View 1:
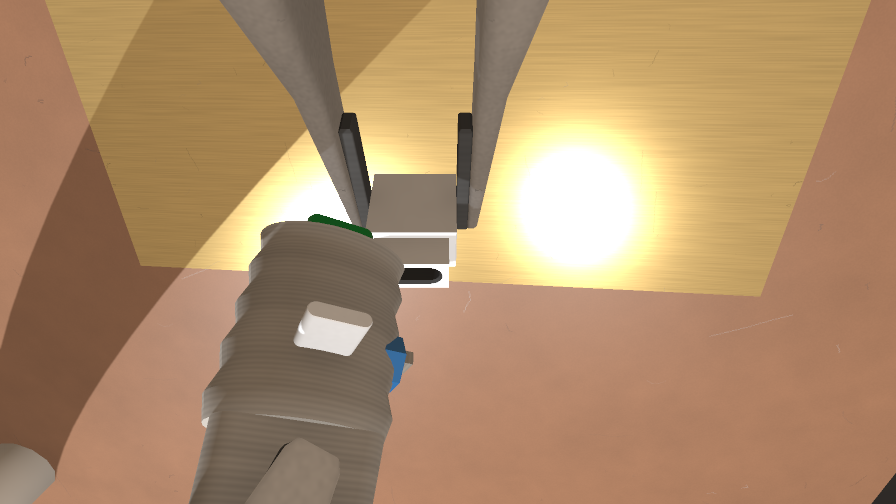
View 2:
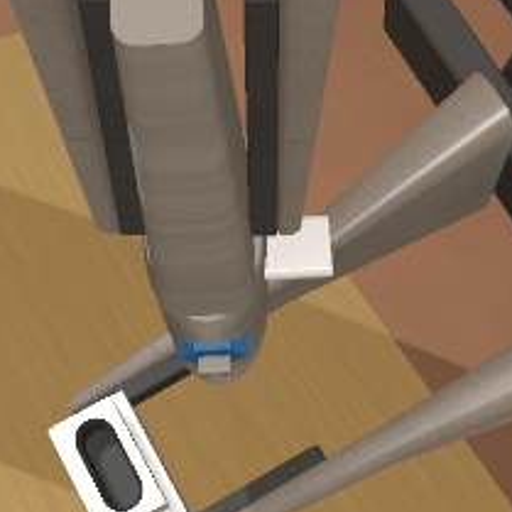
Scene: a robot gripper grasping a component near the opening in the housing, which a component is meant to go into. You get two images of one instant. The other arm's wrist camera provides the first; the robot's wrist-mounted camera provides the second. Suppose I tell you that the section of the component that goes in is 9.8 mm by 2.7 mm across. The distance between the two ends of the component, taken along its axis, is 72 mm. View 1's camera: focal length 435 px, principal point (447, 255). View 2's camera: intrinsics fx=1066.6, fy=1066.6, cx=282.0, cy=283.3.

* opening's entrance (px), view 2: (108, 464)
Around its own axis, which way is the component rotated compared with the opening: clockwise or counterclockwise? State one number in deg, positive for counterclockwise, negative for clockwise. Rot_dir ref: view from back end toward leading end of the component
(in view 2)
-26
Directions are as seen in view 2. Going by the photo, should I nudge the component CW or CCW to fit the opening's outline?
Nudge it 26° CCW.
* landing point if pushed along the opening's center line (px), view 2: (221, 323)
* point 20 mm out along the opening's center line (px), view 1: (404, 373)
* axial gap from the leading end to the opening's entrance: 5.9 mm
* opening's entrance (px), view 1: (410, 276)
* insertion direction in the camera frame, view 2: [-0.01, 0.29, 0.96]
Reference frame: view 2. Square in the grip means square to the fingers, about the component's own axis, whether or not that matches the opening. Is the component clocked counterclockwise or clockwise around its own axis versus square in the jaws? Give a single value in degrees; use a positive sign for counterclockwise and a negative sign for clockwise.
4
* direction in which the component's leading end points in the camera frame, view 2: [-0.01, 0.29, 0.96]
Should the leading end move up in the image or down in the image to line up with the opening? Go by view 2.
down
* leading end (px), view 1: (341, 226)
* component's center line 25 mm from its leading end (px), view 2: (206, 243)
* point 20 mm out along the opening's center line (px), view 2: (79, 439)
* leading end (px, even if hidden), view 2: (219, 310)
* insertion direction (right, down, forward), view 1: [0.00, -0.78, 0.63]
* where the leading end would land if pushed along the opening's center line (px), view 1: (347, 199)
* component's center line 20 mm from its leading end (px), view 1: (316, 348)
